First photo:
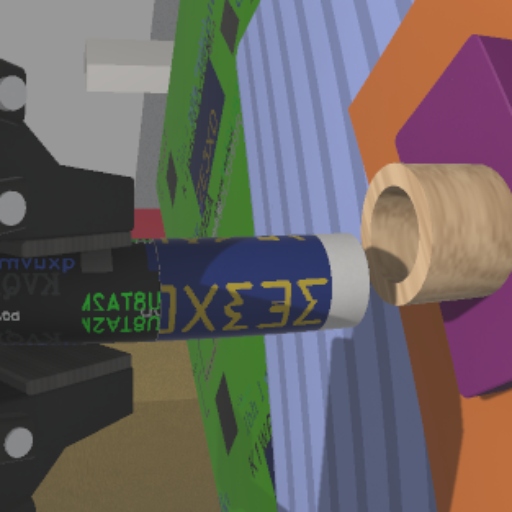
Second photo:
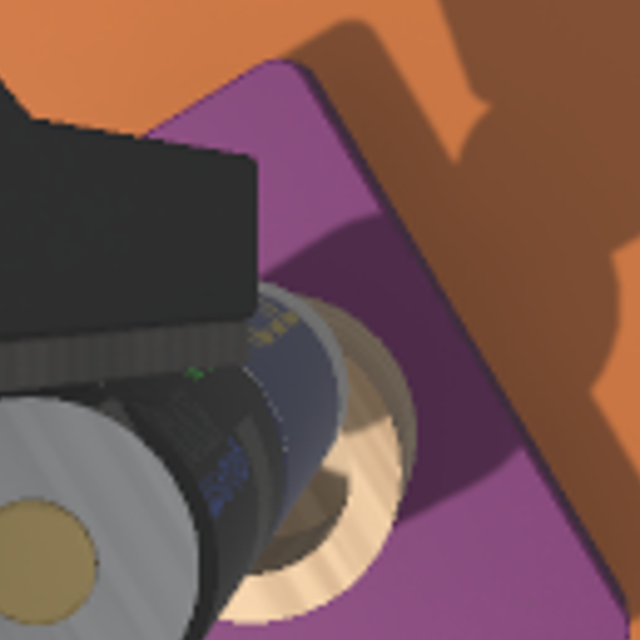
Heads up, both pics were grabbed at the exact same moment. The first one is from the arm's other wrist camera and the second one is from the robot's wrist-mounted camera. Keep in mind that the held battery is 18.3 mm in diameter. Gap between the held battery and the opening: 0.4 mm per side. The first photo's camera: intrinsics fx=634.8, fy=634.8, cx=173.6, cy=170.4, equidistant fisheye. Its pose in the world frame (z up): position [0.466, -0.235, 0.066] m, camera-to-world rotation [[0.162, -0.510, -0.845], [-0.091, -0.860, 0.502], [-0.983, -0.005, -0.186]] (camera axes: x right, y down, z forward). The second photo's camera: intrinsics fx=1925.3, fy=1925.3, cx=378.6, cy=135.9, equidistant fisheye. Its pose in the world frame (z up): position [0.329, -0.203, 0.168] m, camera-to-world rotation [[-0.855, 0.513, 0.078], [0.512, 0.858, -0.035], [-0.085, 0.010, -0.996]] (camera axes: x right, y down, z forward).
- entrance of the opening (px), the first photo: (393, 234)
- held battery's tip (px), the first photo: (349, 280)
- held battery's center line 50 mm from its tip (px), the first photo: (84, 291)
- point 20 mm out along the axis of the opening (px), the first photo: (299, 238)
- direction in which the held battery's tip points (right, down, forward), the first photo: [0.98, 0.00, 0.19]
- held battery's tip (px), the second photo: (239, 387)
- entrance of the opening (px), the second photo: (243, 470)
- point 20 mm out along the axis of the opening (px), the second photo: (203, 516)
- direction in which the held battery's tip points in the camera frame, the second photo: [0.08, 0.00, 1.00]
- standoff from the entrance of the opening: 8.9 mm
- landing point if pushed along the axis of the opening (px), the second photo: (255, 373)
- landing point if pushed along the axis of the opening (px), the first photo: (388, 277)
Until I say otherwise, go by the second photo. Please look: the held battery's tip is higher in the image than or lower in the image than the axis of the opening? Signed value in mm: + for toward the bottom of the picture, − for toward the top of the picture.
-8.6
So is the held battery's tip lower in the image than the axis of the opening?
no
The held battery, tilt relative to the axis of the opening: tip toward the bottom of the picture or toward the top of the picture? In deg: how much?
down, 0.3°
